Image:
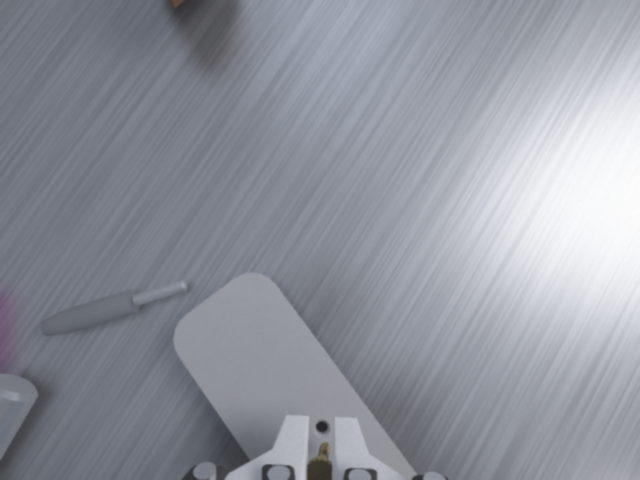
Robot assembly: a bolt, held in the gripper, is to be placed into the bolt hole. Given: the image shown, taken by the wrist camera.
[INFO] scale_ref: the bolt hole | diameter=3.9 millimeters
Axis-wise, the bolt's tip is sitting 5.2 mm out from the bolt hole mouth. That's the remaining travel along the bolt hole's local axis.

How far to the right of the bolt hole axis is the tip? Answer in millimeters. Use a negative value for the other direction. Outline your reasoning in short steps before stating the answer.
Tip at [325, 446], bolt hole at [321, 428]
Gap along the axis ≈ 5.2 mm
Pushed straight in, it lands at [325, 441]
Its miss has a component of 3.7 px to the right
Scale that way ≈ 3.32 px/mm
Offset = 3.7 / 3.32 = 1.1 mm
Answer: 1.1
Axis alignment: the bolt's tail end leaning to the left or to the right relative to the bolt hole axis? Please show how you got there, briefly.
Tip at [325, 446]
10 mm back along its center line: [322, 460]
If it were straight, that would be at [325, 459]
The difference has a component of 2.8 px to the left
At about 3.76 px/mm, that's 2.8 / 3.76 = 0.7 mm
Its tail end leans asin(0.7 / 10) = 4° that way, so its tip points to the right
Answer: left
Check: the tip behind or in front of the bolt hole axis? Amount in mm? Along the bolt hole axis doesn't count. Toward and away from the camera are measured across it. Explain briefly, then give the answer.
Tip at [325, 446], bolt hole at [321, 428]
Gap along the axis ≈ 5.2 mm
Pushed straight in, it lands at [325, 441]
Its miss has a component of 13.0 px away from the viewer
Scale that way ≈ 3.49 px/mm
Offset = 13.0 / 3.49 = 3.7 mm
Answer: behind, 3.7 mm
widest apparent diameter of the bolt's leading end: 11 px
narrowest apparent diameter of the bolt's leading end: 10 px
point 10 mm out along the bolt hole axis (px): [321, 438]
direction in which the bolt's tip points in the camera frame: [0.09, 0.10, 0.99]
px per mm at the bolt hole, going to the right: 3.3
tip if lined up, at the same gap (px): [321, 433]
